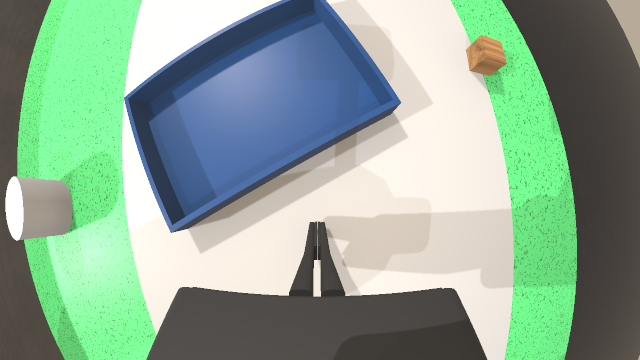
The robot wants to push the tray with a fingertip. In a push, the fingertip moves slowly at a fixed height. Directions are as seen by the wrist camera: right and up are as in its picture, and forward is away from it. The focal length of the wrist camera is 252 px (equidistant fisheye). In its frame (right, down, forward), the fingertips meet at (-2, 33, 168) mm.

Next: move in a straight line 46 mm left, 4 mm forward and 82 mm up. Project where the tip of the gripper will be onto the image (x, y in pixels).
(252, 111)

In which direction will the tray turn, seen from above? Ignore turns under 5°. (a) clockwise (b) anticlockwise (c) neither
c
